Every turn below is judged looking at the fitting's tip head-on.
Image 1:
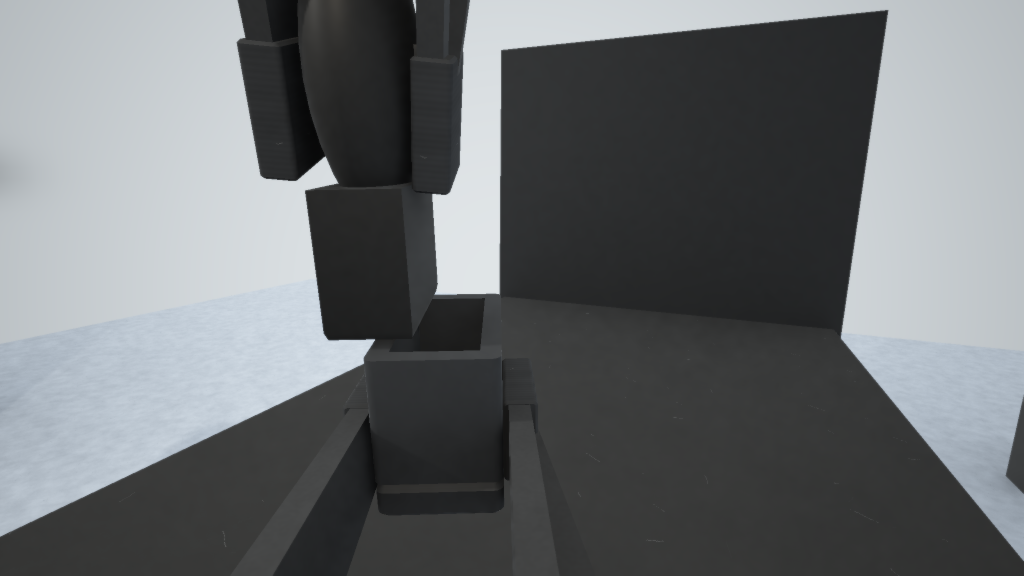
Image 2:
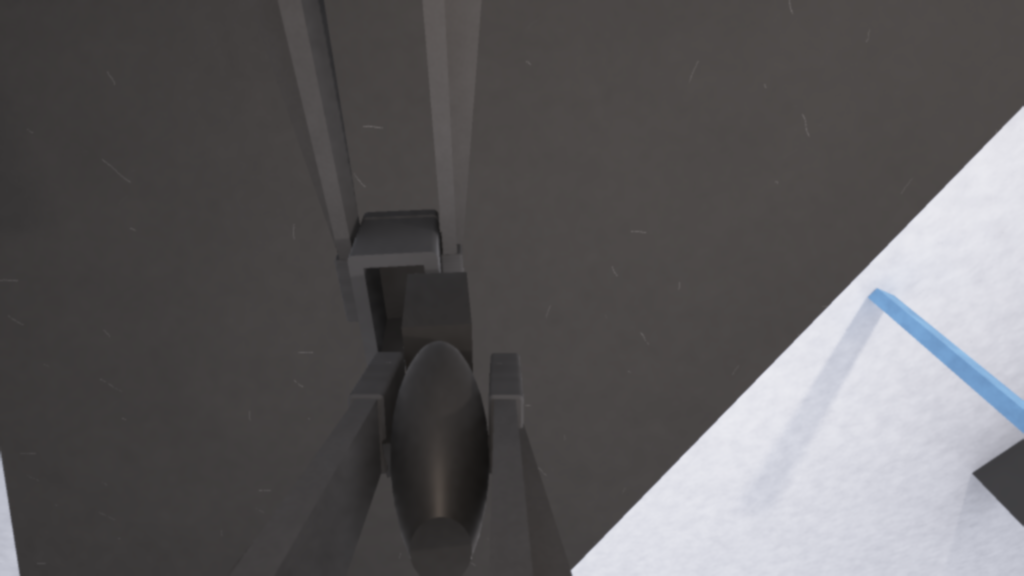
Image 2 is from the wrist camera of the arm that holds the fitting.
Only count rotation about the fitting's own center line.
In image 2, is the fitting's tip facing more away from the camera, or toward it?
away
